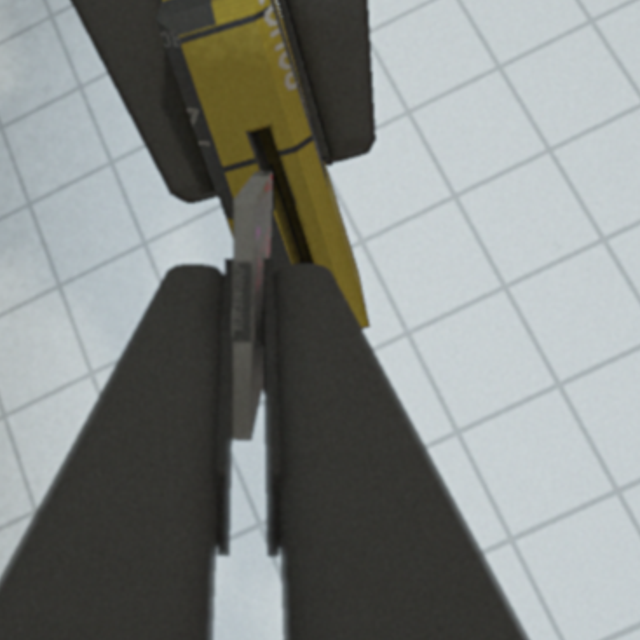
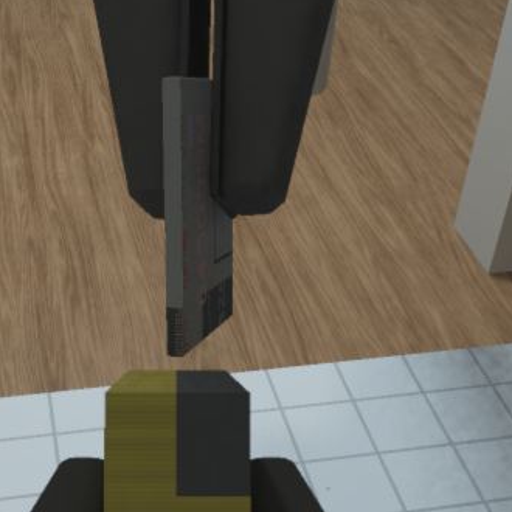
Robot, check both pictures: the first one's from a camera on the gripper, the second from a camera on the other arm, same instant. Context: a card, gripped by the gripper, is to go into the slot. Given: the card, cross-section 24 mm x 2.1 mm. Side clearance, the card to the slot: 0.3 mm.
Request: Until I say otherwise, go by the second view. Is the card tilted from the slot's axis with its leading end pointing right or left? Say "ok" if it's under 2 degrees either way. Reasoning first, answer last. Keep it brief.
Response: Leading end at [202, 334]
30 mm back along its center line: [200, 95]
If it were straight, that would be at [202, 106]
The difference has a component of 2.8 px left
At about 7.89 px/mm, that's 2.8 / 7.89 = 0.4 mm
Its rear end leans asin(0.4 / 30) = 1° that way, so its leading end points right
=> ok

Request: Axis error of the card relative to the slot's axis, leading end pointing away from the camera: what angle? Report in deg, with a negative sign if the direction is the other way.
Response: 17

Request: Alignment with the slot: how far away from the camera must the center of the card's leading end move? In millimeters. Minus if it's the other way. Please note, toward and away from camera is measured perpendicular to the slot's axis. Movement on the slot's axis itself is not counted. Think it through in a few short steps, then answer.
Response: The second view: leading end at [202, 334], slot at [168, 375]
The first view: leading end at [262, 265], slot at [287, 215]
Let g be the gap along the axis, d the offset away from the second view's camera, and s the offset to the right in the second view
s ≈ 4.5 mm
In the second view it looks 5.4 mm out along the axis: 1.0 g - 0.02 d = 5.4
In the first view it looks 6.1 mm out along the axis: 0.41 g + 0.89 d + 0.19 s = 6.1
Solving: g = 5.5 mm, d = 3.4 mm
=> -3.4

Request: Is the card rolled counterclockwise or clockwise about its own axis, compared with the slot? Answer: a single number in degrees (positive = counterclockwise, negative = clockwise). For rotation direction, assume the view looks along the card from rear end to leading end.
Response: -17

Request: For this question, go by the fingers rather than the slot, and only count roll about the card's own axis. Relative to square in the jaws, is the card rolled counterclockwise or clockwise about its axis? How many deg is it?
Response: clockwise, 1 degree
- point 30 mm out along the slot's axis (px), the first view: [296, 331]
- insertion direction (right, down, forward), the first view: [0.03, -0.36, 0.93]
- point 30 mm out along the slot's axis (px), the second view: [168, 140]
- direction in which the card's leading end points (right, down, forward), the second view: [0.01, 0.96, 0.27]
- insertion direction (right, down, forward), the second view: [0.00, 1.00, -0.02]
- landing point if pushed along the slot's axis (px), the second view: [202, 376]
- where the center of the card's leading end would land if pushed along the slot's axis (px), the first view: [262, 247]

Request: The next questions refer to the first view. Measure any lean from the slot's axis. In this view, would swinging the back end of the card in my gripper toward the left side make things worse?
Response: Yes

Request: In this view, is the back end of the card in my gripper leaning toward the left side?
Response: Yes

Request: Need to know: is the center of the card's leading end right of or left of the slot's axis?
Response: left

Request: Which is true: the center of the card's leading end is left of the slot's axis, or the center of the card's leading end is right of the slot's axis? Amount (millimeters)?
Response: left, 3.5 mm
